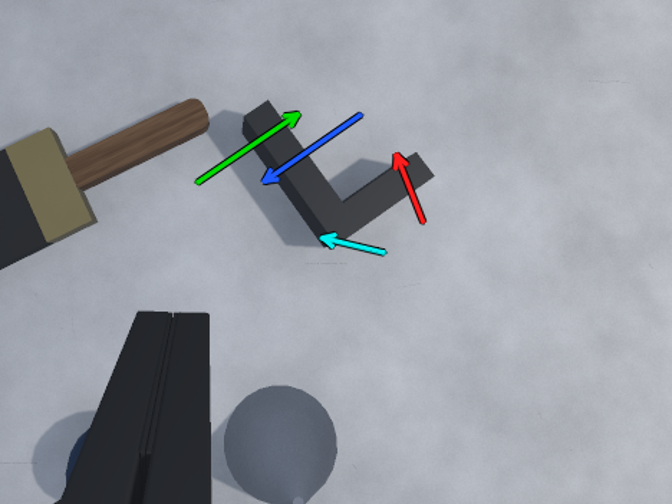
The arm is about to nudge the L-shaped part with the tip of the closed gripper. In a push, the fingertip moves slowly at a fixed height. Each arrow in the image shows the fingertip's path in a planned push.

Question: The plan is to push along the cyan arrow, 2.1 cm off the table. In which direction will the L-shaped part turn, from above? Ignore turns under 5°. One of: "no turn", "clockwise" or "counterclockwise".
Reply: clockwise
